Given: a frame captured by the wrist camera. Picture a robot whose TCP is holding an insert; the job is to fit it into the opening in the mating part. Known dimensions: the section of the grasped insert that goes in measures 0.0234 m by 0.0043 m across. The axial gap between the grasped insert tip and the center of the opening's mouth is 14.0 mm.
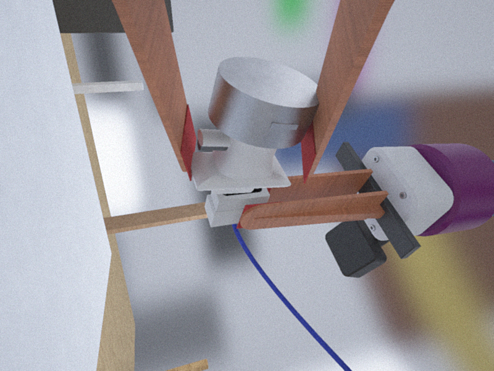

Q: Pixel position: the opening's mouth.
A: [242, 189]

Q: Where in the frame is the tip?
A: [232, 190]

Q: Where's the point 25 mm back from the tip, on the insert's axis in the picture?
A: [246, 152]

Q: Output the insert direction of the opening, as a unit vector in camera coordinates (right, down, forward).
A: [-0.23, 0.65, 0.72]

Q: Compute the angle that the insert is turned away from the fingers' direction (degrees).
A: 25.3

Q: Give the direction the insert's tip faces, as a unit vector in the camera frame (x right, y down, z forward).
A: [-0.29, 0.70, 0.66]

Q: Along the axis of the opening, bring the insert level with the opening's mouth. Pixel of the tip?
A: [227, 207]

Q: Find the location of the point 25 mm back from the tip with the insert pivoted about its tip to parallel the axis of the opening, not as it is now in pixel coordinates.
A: [242, 154]

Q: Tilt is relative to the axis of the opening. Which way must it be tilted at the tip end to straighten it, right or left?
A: right

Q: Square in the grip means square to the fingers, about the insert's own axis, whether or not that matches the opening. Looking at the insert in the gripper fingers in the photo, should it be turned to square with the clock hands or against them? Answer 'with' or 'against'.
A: with

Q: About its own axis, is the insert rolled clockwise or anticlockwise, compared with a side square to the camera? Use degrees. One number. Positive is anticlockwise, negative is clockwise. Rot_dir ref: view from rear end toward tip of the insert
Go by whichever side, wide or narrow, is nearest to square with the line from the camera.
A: 32.1

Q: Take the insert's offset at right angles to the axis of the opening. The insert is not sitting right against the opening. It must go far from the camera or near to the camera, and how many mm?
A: Far from the camera, by 15.4 mm.

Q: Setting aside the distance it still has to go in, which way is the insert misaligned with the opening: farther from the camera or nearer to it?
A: Nearer

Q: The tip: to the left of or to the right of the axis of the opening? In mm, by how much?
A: 5.1 mm left

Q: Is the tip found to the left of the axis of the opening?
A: Yes

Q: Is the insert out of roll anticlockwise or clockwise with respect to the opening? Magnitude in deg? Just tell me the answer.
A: 0.3° clockwise

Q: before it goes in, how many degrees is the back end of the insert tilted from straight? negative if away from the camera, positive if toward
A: -5.0°
